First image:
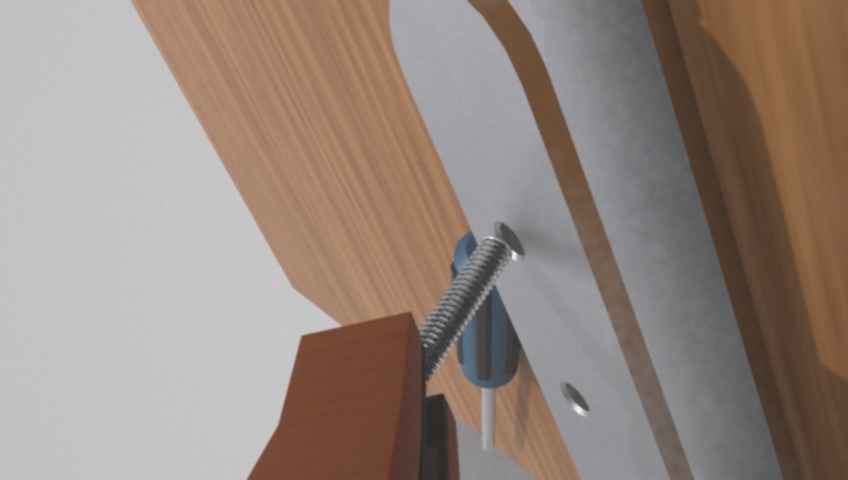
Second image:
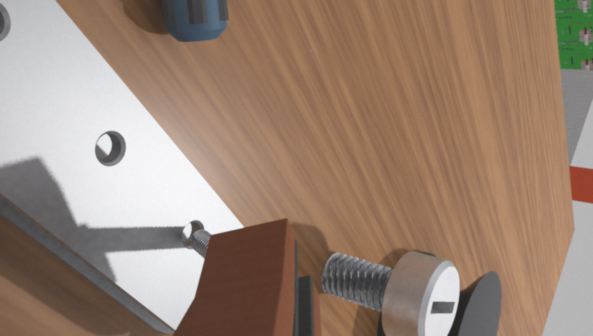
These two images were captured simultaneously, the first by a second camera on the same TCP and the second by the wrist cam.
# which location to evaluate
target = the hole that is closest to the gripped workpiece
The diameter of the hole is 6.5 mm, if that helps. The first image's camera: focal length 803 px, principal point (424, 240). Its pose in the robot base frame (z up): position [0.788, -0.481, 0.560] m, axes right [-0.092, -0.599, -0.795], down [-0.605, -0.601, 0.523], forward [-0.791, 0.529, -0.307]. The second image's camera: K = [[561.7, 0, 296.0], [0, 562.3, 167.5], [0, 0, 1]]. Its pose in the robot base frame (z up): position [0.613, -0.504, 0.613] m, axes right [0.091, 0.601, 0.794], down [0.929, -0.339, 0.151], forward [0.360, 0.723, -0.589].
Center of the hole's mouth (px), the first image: (508, 241)
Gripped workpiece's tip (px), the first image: (498, 247)
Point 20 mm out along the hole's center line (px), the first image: (413, 306)
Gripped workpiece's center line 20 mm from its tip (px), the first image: (434, 340)
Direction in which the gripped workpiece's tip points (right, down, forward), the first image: [0.54, -0.72, 0.43]
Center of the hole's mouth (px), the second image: (193, 234)
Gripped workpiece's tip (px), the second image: (199, 239)
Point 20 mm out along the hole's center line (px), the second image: (250, 252)
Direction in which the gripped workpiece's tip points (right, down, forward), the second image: [-0.54, -0.21, 0.82]
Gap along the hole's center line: 2 mm
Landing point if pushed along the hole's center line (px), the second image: (193, 237)
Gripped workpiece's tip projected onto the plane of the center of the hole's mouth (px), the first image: (509, 239)
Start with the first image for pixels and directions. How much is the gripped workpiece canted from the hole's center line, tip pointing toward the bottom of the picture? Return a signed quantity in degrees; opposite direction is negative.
-19
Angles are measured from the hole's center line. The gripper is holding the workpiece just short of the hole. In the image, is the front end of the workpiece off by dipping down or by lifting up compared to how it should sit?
up
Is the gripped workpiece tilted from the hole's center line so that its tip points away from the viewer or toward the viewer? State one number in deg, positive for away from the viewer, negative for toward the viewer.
8
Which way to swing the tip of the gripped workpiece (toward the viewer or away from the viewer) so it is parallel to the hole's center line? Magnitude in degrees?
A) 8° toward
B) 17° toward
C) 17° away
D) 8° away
A
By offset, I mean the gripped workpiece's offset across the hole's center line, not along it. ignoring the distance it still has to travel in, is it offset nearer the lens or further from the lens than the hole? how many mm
nearer the lens, 1 mm
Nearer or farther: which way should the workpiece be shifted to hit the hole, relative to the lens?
Farther
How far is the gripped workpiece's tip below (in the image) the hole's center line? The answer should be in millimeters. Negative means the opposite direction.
0
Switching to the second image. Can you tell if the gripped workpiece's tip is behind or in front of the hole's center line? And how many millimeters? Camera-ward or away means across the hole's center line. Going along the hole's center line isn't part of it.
0 mm
